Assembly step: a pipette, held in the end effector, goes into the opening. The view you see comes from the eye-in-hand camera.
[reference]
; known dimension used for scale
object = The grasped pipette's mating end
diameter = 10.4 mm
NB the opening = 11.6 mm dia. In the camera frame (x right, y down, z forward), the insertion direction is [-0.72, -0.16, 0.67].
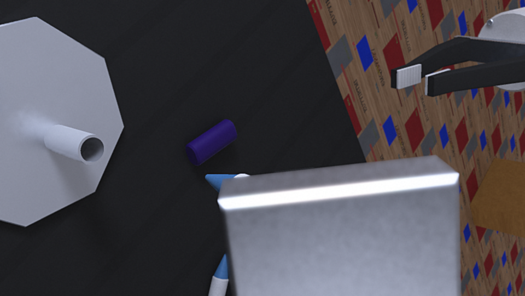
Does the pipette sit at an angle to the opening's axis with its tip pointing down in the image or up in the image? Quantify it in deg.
Up, 4°
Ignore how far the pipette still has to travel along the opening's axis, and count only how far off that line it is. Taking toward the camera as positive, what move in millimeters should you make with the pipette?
-1 mm
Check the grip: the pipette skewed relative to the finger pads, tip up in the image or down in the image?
Up
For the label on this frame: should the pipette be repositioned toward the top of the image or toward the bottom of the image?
Bottom
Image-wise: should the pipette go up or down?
Down
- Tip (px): (207, 177)
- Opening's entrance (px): (92, 149)
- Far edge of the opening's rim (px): (103, 153)
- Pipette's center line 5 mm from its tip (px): (216, 180)
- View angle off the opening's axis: 30°
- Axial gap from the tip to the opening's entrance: 0.081 m
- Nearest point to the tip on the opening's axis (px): (206, 187)
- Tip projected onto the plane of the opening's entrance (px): (92, 142)
